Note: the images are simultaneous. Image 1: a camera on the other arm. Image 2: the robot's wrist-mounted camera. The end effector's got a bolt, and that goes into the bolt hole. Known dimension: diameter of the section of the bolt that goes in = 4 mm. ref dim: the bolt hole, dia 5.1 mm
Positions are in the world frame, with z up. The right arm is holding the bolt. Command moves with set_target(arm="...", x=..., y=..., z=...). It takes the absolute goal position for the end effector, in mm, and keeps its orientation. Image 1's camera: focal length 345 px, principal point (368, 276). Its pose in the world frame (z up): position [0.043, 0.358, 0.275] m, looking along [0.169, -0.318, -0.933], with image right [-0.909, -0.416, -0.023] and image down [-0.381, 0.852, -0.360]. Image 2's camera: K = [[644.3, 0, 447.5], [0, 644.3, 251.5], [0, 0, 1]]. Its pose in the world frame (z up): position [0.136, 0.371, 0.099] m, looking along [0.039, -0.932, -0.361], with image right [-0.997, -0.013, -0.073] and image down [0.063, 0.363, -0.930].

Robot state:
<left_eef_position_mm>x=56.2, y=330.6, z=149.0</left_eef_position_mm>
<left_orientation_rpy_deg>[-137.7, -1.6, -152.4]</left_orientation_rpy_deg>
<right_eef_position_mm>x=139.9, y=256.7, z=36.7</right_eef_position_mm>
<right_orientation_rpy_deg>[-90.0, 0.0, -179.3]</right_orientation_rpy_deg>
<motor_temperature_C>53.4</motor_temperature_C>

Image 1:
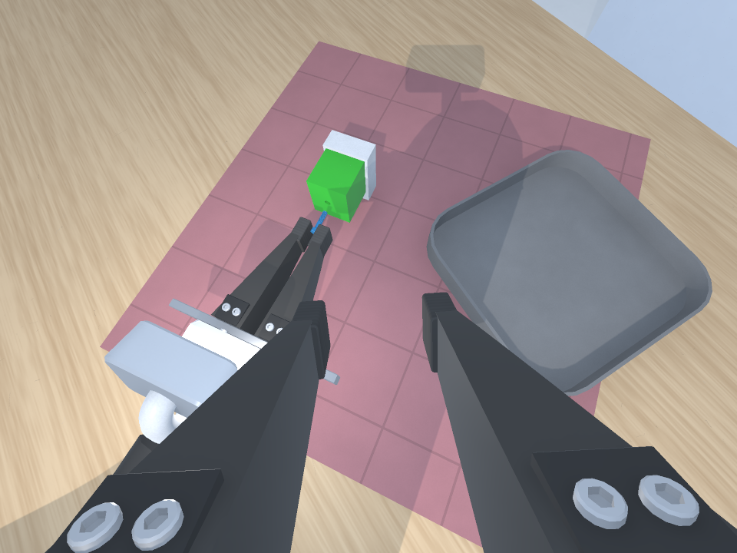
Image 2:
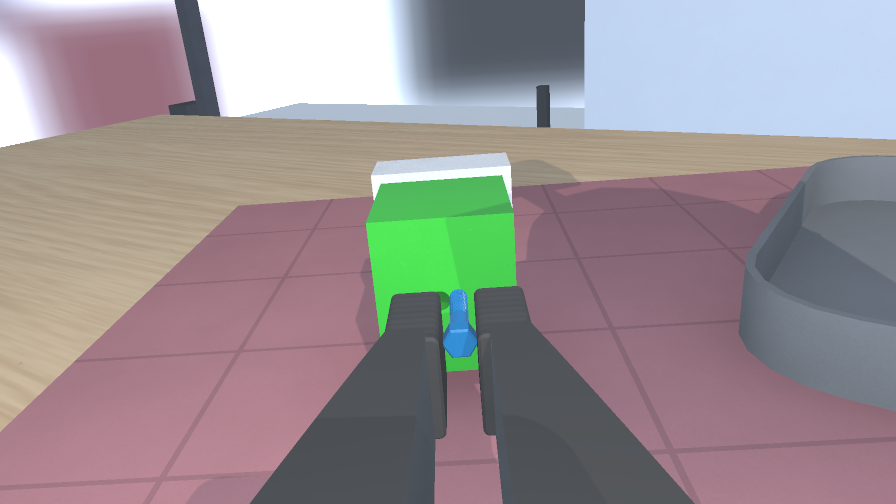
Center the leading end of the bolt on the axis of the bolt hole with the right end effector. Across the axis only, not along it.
set_target(arm="right", x=144.7, y=256.8, z=30.3)
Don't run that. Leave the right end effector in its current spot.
set_target(arm="right", x=139.9, y=256.7, z=36.7)
